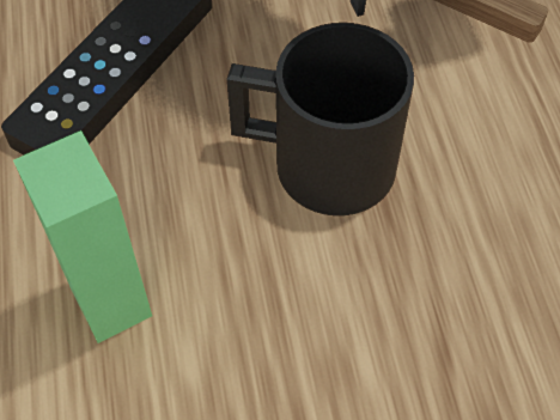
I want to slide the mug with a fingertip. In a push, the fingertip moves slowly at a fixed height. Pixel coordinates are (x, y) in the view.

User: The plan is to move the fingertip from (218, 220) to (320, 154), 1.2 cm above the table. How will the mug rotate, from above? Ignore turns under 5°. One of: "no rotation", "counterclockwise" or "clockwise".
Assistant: no rotation
